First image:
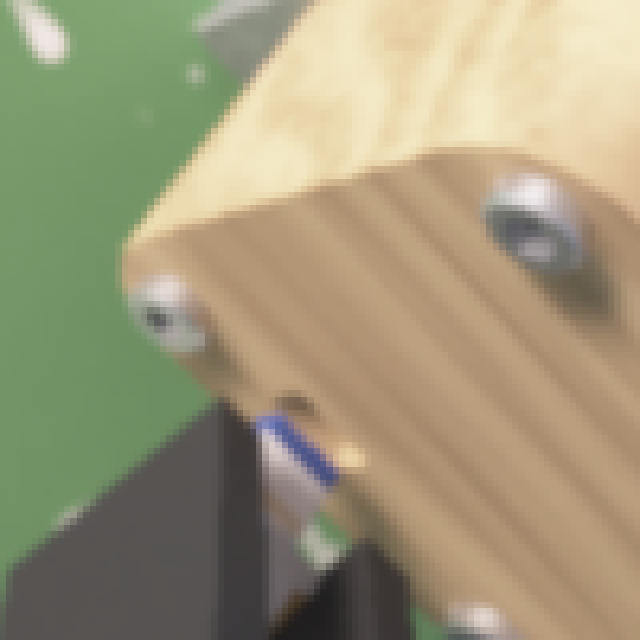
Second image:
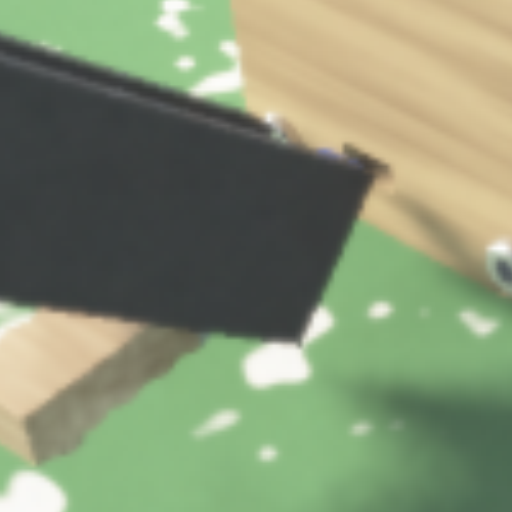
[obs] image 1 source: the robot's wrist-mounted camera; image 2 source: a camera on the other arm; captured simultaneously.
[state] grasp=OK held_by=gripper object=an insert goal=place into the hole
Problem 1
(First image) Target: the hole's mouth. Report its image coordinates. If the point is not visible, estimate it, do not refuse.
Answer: (319, 430)

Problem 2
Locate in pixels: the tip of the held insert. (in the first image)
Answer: (301, 444)

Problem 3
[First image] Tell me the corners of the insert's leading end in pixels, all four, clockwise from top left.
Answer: (258, 414), (280, 411), (343, 474), (320, 475)

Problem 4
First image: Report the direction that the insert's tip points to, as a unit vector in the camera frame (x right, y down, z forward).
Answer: [0.52, -0.66, 0.54]

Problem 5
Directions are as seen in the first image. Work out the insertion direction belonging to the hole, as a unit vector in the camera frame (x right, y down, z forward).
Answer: [0.52, -0.63, 0.57]

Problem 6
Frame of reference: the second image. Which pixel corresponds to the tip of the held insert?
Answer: (345, 166)

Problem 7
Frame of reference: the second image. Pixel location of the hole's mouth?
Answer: (368, 167)

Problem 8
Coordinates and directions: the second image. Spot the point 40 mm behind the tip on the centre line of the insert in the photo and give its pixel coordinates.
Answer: (14, 406)

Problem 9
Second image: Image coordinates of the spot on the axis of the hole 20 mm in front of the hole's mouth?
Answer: (213, 270)

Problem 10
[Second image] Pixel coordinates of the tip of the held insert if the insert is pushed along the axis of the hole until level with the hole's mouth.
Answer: (360, 156)

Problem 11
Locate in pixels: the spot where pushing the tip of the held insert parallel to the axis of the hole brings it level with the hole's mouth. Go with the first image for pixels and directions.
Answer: (317, 419)

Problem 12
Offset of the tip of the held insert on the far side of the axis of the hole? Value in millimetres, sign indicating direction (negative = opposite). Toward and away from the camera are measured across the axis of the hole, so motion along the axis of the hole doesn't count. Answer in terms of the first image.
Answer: -1

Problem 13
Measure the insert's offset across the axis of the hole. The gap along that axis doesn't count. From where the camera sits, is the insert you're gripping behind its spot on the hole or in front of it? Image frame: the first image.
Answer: In front

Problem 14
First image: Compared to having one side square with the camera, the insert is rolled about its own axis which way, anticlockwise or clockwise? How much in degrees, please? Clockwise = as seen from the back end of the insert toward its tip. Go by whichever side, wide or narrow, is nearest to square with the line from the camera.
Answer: Can't tell exactly from this view: probably between 44 deg clockwise and 12 deg clockwise. A closer look or another angle would help.

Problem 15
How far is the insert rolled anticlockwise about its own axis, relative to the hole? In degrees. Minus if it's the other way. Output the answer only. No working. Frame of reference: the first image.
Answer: 0

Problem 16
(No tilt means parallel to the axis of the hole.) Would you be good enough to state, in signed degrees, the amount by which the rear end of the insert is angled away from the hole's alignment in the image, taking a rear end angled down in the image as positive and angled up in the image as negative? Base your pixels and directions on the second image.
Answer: +2°
